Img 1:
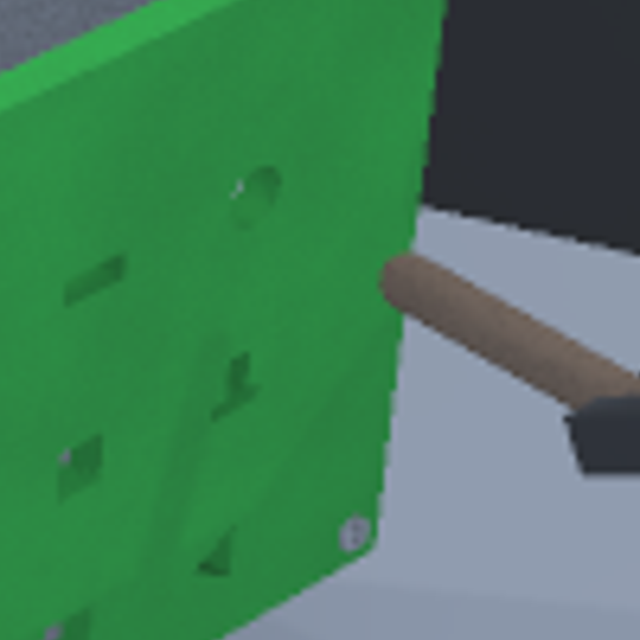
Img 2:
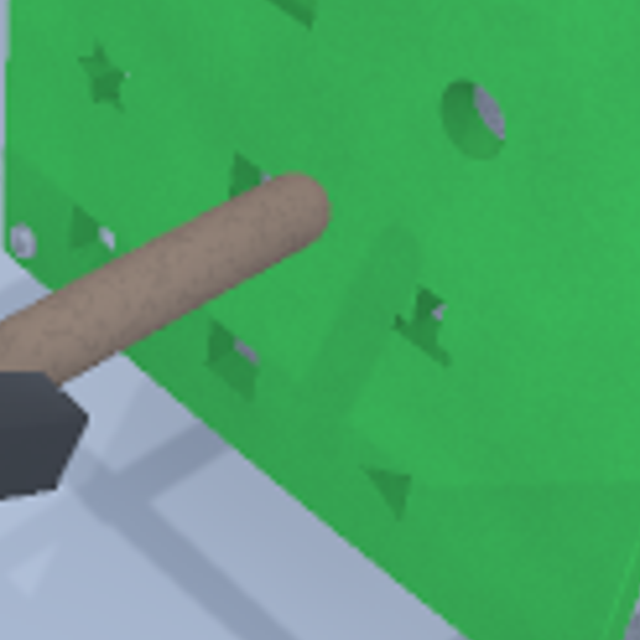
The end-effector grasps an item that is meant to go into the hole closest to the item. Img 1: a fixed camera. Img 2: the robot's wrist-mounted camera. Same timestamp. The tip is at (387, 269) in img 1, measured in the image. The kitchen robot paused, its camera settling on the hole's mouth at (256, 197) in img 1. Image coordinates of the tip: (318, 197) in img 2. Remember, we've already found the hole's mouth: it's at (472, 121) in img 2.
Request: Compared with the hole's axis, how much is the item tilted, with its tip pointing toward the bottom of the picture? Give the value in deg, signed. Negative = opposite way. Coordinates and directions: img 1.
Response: 0
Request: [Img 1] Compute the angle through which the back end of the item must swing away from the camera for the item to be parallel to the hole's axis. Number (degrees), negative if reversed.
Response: 0
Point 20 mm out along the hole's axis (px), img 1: (395, 275)
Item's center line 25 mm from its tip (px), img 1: (570, 372)
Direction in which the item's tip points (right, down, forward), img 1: [-0.68, -0.47, 0.57]
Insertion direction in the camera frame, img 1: [-0.68, -0.47, 0.57]
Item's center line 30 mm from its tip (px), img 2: (25, 356)
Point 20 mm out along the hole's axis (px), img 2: (309, 205)
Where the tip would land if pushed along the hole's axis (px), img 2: (471, 118)
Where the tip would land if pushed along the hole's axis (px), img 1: (255, 195)
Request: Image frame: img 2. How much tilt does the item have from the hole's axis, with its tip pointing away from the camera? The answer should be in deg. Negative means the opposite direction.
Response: 0
